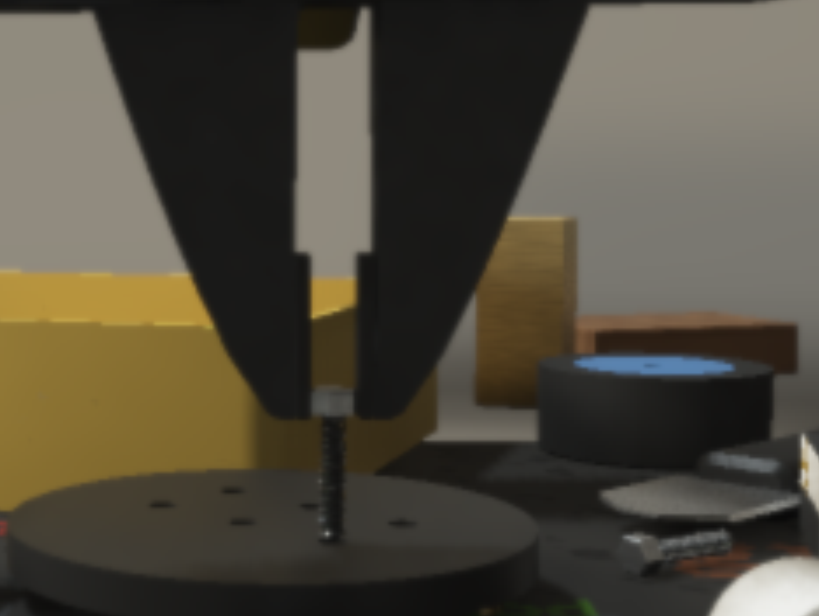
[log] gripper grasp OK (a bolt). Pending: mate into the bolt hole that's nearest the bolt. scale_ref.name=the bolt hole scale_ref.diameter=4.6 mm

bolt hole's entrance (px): [333, 541]
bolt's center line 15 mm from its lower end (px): [333, 432]
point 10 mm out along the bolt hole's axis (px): [333, 474]
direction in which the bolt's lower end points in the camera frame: [-0.01, 1.00, 0.02]
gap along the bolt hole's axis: 1.3 mm
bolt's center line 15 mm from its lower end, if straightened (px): [332, 433]
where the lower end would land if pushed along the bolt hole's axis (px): [332, 543]
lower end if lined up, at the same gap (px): [333, 532]
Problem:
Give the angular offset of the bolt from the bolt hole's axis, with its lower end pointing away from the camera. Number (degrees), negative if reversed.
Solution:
-3
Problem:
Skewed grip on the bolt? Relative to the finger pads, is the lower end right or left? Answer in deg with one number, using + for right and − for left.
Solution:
-1
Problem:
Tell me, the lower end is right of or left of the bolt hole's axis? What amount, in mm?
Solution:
0.0 mm
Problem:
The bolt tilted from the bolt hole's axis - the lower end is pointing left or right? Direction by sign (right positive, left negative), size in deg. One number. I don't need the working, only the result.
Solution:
-1
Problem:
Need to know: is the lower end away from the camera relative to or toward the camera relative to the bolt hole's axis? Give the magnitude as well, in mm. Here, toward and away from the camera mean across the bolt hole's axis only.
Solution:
Hard to tell from this view: probably between 3.0 mm toward and 7.0 mm away. A closer look or another angle would help.
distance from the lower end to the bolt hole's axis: 1.5 mm
